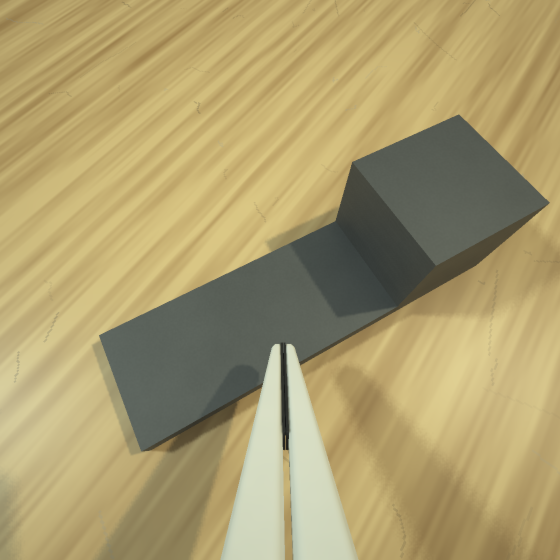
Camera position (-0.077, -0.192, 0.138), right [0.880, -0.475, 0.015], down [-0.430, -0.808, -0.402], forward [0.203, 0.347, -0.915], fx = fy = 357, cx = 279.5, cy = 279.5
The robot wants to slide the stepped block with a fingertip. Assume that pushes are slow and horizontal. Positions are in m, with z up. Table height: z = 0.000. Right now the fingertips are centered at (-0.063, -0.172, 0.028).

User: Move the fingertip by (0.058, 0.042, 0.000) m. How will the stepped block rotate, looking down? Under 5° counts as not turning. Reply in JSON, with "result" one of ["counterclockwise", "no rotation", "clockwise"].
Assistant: {"result": "clockwise"}

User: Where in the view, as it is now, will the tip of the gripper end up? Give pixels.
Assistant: (362, 184)

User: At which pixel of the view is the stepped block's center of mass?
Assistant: (367, 253)

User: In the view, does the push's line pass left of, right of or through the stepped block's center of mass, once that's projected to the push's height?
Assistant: Left of it

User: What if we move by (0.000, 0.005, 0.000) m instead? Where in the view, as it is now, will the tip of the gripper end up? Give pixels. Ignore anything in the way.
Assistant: (275, 337)

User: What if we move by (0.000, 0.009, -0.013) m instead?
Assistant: (269, 335)

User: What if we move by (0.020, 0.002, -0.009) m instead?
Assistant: (329, 324)

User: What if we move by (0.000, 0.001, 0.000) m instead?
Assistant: (281, 349)
